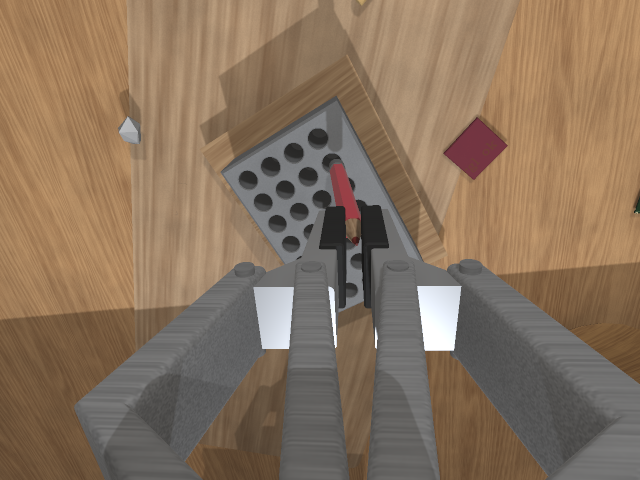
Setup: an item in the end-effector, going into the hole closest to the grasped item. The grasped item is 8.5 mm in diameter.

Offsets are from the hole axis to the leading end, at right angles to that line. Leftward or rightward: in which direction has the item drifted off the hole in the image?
Rightward
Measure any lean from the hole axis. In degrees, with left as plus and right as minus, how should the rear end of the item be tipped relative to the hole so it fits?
+3°
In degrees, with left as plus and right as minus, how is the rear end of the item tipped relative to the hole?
-3°
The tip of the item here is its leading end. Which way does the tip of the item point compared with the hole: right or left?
Left
